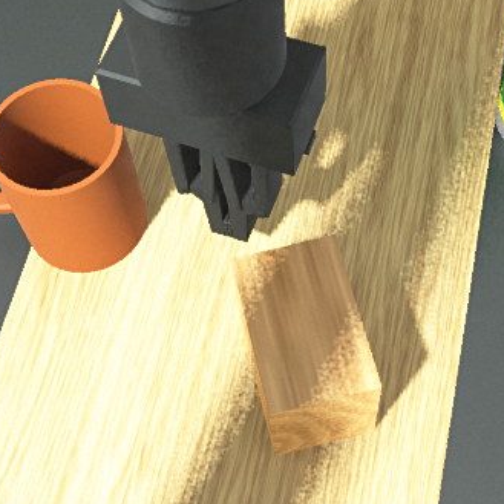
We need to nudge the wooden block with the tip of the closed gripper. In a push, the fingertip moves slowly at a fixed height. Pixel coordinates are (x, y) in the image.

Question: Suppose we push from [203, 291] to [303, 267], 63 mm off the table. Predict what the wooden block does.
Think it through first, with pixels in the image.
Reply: In the image, it goes mostly right.
The center of mass is at [304, 347]. Projected to the push's height, it's at [303, 328].
The push's line passes above the center of mass.
Pushing right, above the center of mass, turns it clockwise.
Answer: It slides, and turns clockwise by about 45° (seen from above).
